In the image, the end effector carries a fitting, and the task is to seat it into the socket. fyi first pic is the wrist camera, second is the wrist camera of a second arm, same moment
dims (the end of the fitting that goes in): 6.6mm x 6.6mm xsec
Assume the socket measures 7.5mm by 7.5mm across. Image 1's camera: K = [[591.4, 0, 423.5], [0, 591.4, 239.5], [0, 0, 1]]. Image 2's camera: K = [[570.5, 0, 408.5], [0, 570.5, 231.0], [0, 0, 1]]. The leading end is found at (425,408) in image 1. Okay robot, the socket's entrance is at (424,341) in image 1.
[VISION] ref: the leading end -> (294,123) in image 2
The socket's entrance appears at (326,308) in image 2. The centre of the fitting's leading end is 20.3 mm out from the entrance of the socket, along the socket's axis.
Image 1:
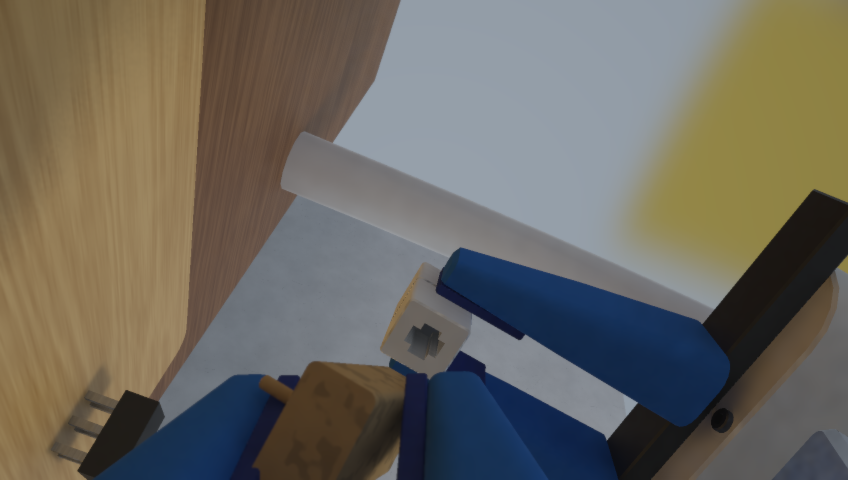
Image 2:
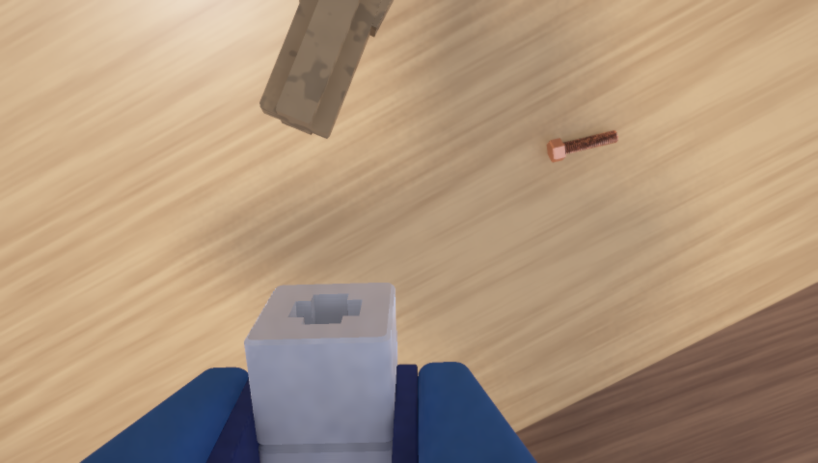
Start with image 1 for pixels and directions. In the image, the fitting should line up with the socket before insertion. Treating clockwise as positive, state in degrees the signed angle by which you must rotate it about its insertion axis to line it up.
+6°
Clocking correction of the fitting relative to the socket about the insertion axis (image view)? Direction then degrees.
CW 6 deg
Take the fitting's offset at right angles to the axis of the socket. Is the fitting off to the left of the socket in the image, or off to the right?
It's off to the right.
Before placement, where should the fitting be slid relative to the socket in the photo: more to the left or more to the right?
It should be slid more to the left.
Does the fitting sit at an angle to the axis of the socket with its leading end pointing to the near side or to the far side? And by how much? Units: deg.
Far side, 28 degrees
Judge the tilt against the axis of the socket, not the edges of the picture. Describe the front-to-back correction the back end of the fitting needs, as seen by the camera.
Leaning away from the camera
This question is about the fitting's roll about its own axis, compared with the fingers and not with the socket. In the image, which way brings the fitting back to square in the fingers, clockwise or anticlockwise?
anticlockwise
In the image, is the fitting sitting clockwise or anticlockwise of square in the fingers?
clockwise
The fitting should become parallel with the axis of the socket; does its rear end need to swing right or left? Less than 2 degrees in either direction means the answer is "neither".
Right
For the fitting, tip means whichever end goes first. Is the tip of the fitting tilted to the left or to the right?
The tip is tilted to the right.
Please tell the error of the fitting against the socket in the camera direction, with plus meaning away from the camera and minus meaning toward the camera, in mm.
+1.9 mm
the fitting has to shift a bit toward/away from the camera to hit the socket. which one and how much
toward, 1.9 mm
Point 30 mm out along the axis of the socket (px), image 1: (402,427)
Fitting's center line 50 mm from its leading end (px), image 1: (327,433)
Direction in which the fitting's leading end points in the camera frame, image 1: [0.19, 0.22, 0.96]
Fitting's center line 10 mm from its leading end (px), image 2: (334,23)
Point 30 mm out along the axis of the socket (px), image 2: (301,12)
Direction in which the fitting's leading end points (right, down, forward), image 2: [-0.36, 0.93, -0.04]
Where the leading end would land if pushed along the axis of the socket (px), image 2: (312,322)
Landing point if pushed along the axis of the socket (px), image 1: (436,353)
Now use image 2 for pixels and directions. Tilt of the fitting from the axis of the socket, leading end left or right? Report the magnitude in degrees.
Left, 26 degrees
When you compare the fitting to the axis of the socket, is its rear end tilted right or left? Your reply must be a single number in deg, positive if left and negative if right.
-26
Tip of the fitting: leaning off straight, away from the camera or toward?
Toward
